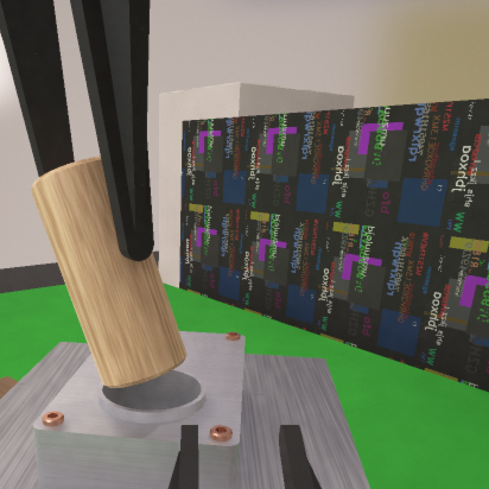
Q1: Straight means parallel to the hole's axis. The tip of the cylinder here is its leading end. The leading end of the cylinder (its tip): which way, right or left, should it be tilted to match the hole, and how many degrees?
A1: Left, 18.8°
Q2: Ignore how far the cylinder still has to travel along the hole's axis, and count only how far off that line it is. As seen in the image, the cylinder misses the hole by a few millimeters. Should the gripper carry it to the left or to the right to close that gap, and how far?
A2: To the right, 1.9 mm
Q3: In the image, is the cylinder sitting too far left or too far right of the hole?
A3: Left
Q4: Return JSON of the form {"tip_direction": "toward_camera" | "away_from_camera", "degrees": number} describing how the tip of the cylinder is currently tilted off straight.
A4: {"tip_direction": "toward_camera", "degrees": 10.9}
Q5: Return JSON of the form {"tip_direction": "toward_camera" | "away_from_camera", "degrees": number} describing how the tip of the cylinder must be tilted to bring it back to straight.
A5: {"tip_direction": "away_from_camera", "degrees": 10.9}
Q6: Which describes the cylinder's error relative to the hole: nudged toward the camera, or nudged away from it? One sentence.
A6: It's nudged toward the camera.
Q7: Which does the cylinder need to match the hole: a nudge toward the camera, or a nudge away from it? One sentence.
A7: It needs a nudge away from the camera.
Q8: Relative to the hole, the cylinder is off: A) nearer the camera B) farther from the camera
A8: A
